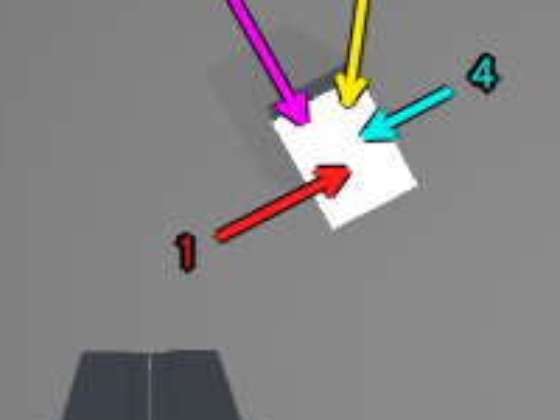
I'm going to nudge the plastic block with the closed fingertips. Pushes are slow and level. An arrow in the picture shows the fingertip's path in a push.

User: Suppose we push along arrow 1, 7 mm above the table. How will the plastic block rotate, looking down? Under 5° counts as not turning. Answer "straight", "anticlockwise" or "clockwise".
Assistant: anticlockwise
